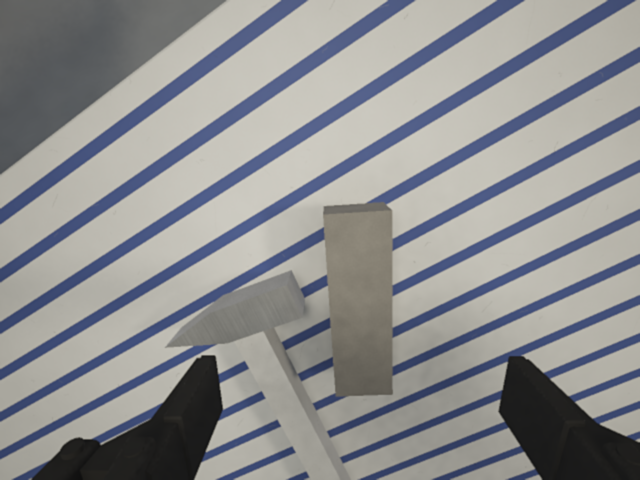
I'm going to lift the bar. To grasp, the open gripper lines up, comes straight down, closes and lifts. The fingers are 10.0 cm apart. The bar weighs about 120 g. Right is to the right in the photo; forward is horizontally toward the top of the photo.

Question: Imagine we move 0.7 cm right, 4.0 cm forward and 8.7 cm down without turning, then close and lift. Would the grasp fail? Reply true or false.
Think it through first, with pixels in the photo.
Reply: Open fingertips: (275, 221) and (444, 219)
Their height above the table: 1.6 cm
Way in: clear.
The fingers overlap it by 1.1 cm from their tips.
Width at the pads: 3.8 cm
Once gripped, the pads press on it head-on.
Weight: about 120 g
Center of mass: (358, 302), 5.6 cm horizontally from the middle of where it's gripped
The pads can hold that.
Answer: false
